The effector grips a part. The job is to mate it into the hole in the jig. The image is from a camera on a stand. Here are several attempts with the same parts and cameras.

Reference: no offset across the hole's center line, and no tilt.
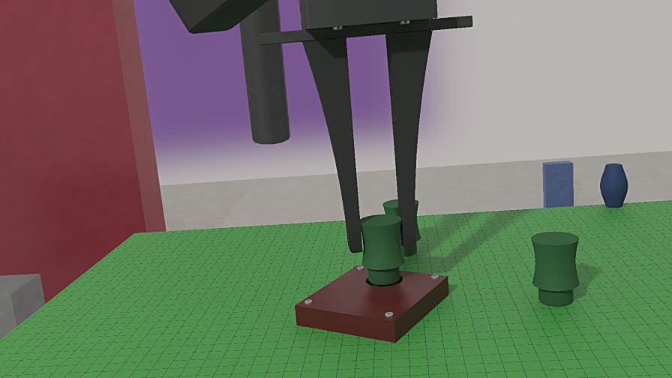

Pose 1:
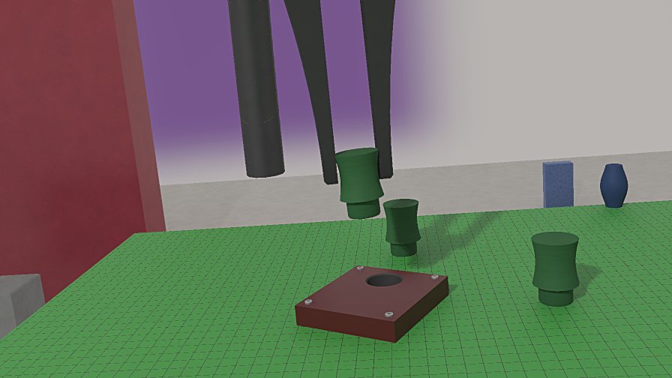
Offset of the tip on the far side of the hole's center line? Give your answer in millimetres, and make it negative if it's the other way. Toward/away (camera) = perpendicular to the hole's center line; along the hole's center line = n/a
-8.1
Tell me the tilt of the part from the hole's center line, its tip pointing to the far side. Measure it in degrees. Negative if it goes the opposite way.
-1
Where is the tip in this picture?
[364, 215]

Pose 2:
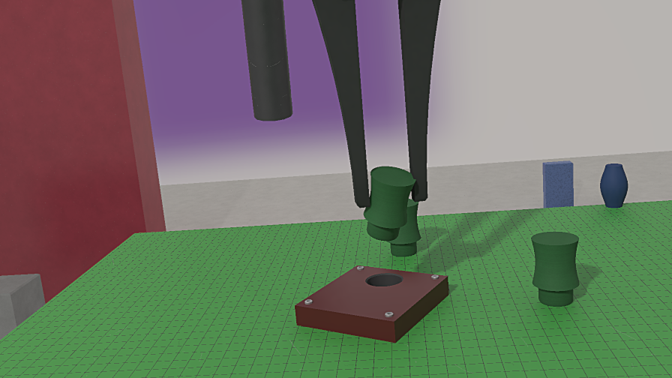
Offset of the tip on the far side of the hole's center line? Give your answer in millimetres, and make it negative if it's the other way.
-5.7
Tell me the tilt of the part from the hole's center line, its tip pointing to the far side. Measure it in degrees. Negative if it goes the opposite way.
13
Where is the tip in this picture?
[382, 233]

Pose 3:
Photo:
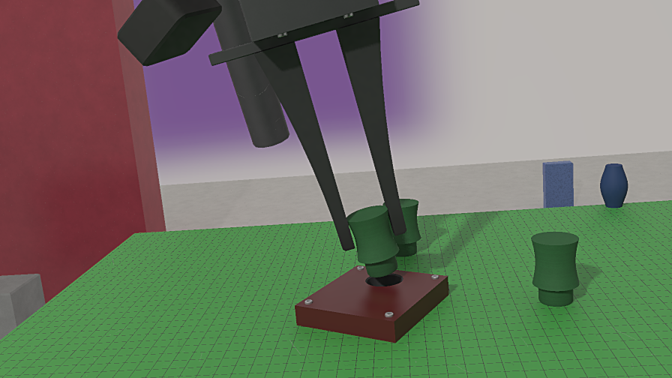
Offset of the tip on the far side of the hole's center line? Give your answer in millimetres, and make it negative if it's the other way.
0.4
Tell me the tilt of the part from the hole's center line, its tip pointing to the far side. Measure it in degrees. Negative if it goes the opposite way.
2
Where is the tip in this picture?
[383, 270]

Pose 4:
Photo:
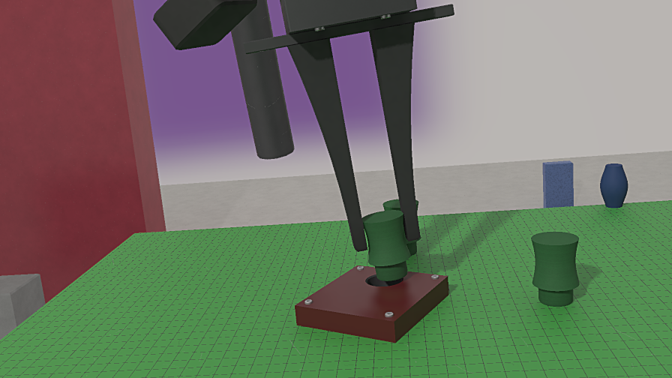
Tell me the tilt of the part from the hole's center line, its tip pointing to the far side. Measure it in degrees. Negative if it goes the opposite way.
-1
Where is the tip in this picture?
[392, 275]

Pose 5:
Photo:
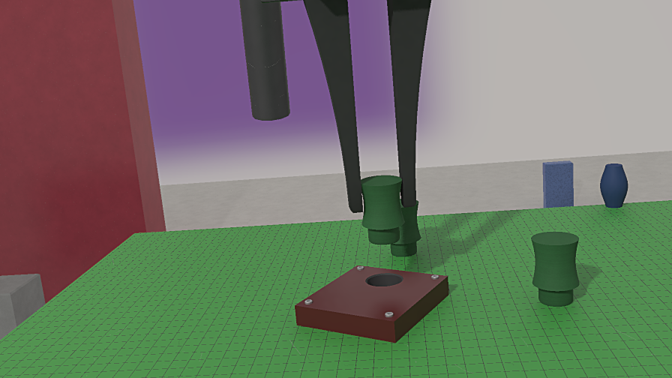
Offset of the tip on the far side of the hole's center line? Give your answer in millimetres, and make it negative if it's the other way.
6.8
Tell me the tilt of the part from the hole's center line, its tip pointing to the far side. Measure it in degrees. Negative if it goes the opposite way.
2
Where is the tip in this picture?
[384, 239]

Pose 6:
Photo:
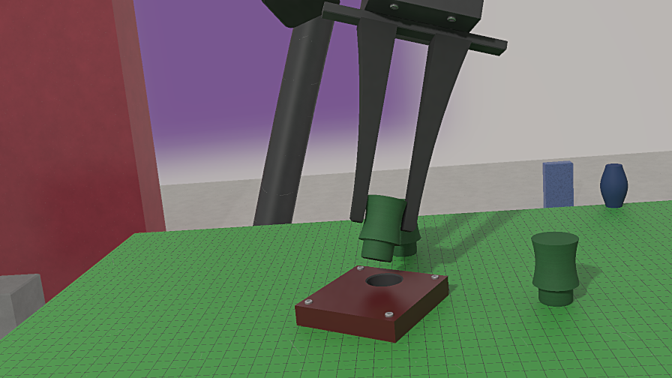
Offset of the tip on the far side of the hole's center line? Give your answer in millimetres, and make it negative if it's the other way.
0.8
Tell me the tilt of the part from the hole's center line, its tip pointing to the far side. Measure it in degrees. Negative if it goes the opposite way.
-22
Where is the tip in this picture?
[376, 259]

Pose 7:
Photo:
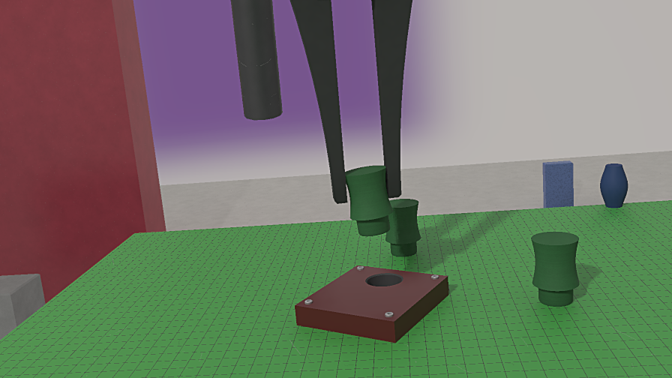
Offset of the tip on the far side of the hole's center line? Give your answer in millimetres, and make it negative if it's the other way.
-2.8
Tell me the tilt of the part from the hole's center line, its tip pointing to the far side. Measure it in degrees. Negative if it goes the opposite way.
-1
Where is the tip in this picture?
[374, 231]
